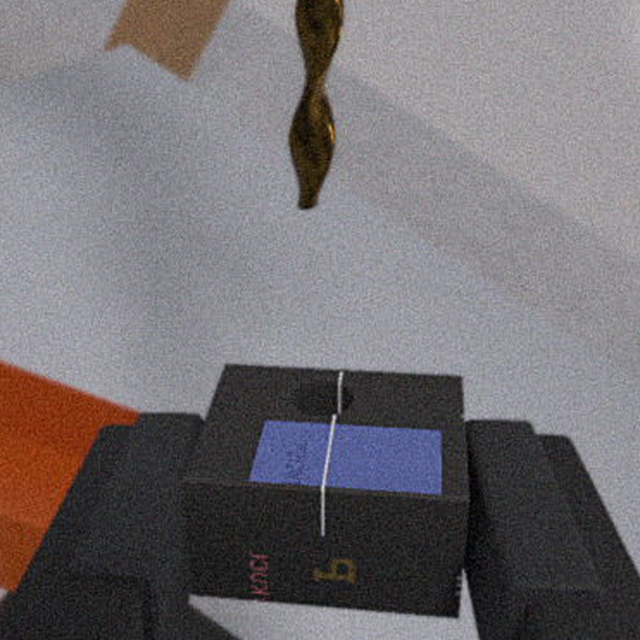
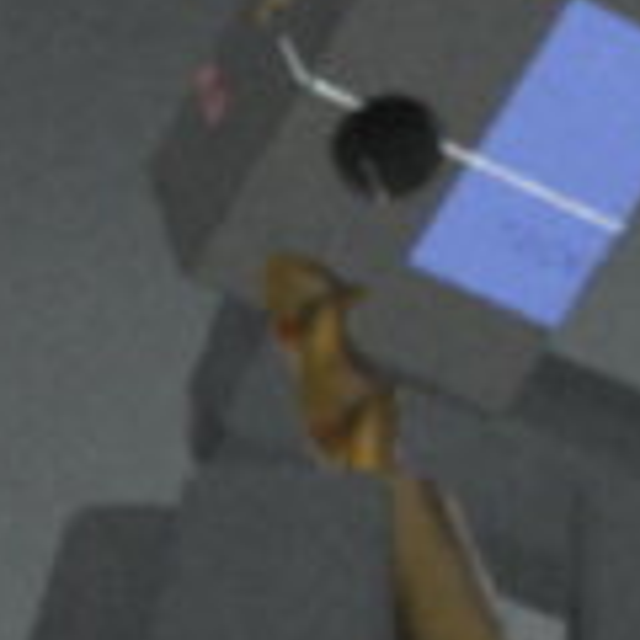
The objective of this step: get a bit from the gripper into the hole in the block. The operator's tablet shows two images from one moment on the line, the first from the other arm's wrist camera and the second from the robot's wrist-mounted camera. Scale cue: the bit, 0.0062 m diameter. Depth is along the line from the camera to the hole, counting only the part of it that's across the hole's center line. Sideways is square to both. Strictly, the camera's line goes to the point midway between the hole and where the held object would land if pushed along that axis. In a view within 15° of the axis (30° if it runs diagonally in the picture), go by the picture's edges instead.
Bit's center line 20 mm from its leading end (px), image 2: (357, 412)
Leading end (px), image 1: (307, 203)
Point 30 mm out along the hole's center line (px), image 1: (321, 188)
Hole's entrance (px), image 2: (387, 148)
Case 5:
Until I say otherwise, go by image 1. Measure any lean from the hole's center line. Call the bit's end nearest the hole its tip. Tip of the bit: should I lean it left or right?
Right.
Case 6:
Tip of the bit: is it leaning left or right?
Left.
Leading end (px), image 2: (307, 281)
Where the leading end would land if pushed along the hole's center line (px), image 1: (310, 359)
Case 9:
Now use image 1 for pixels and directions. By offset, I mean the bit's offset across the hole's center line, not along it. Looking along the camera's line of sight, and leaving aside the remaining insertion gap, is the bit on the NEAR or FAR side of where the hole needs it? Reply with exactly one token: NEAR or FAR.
FAR
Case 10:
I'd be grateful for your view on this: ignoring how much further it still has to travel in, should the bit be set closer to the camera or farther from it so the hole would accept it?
closer
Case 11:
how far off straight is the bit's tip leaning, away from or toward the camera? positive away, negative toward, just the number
-5°
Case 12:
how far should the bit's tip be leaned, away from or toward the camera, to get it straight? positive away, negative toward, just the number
+5°
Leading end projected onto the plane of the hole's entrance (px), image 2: (243, 124)
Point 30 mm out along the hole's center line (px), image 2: (490, 350)
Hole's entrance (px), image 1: (322, 398)
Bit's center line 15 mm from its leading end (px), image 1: (314, 89)
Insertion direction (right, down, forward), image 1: [0.03, 0.88, 0.47]
